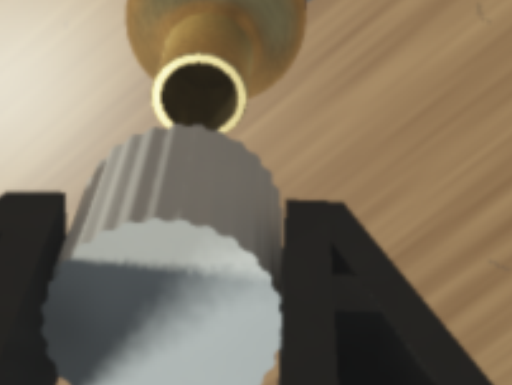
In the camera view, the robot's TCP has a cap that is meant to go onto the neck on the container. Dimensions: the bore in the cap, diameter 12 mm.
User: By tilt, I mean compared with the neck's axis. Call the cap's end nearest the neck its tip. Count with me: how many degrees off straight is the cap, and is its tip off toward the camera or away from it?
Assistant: 2 degrees, away from the camera.
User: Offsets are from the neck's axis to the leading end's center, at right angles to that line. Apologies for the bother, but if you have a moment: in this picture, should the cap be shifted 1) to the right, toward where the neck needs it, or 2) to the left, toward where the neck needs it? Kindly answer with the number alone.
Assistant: 2
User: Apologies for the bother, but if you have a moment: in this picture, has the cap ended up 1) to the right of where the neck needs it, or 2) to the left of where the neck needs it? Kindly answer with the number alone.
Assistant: 1
